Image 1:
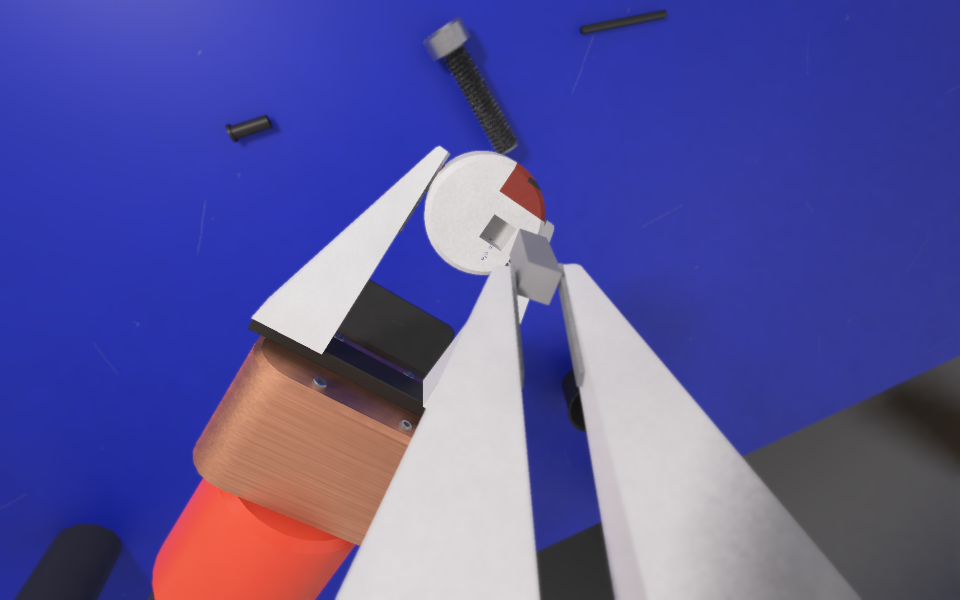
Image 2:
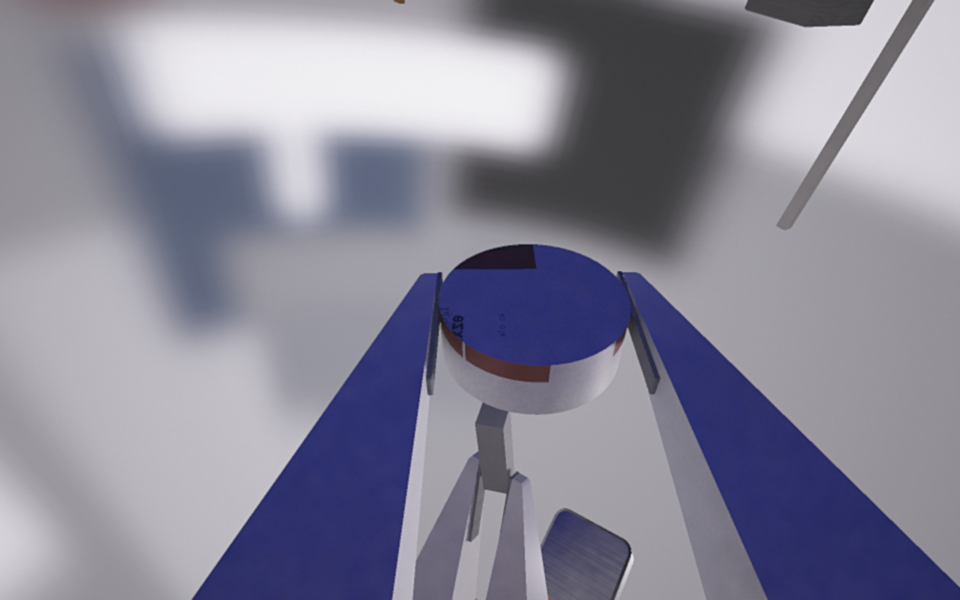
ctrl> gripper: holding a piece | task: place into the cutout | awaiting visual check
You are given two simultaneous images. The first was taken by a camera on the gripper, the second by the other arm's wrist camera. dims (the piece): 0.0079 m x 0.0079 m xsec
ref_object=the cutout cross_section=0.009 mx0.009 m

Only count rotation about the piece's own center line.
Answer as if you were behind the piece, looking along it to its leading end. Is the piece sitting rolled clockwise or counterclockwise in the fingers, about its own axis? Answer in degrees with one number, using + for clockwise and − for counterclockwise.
21
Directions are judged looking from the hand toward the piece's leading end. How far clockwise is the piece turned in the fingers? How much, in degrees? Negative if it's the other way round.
21
